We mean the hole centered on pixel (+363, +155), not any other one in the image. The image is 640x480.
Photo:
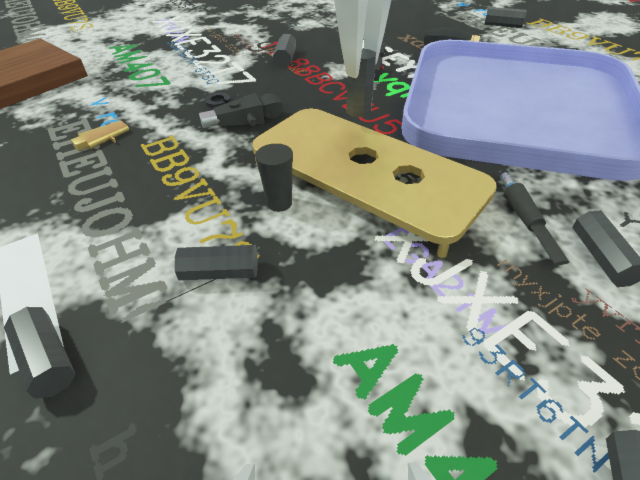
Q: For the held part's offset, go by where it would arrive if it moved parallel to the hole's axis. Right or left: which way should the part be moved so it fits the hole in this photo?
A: right

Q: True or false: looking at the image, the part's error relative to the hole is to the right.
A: False

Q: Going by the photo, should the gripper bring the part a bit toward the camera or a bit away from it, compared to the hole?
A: A bit toward the camera, 34.5 mm.
